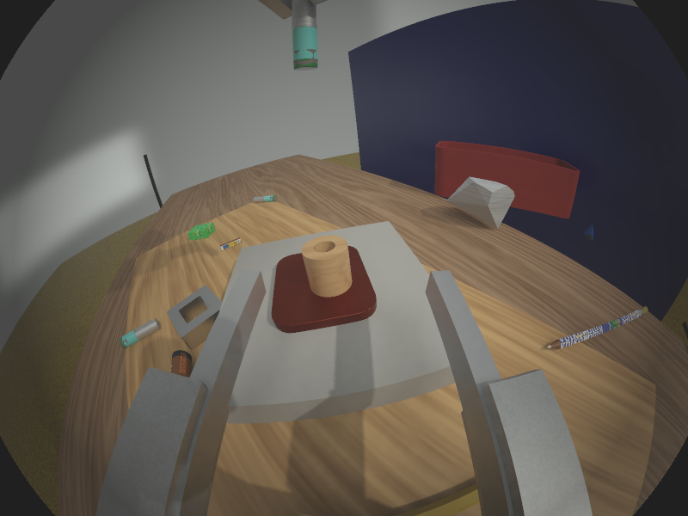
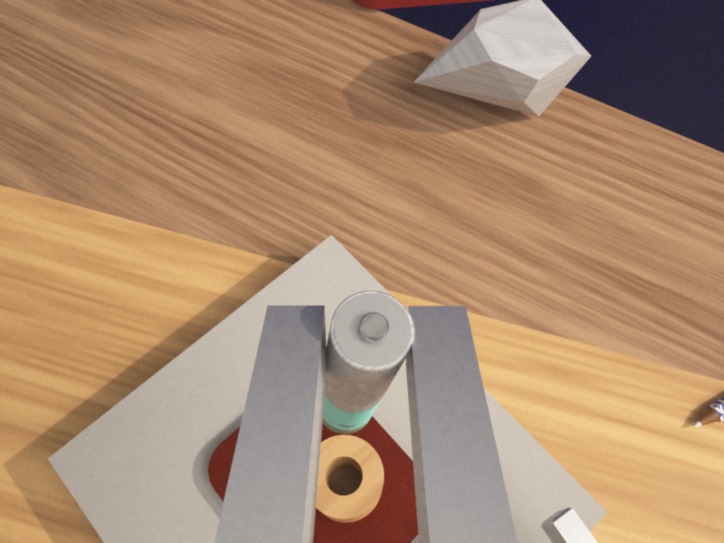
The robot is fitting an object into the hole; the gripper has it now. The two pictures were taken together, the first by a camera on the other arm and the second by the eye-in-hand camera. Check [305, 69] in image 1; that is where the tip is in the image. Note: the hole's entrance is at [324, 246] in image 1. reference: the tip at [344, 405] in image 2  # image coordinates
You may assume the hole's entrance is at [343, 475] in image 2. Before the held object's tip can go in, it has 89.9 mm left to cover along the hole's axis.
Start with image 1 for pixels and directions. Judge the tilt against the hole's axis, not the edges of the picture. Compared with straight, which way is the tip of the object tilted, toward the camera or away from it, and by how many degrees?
Away from the camera, 4°
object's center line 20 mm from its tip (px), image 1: [304, 29]
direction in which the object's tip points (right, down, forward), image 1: [0.02, 0.80, 0.60]
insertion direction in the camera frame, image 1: [0.11, 0.83, 0.55]
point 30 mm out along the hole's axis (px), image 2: [340, 463]
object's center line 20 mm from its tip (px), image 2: [354, 378]
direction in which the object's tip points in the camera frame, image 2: [-0.10, 0.41, 0.91]
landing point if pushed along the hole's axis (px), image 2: [353, 466]
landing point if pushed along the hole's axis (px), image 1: [331, 245]

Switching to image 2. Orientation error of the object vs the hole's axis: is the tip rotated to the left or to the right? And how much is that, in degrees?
left, 6°

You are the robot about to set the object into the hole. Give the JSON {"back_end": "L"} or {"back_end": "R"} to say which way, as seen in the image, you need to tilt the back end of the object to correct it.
{"back_end": "L"}
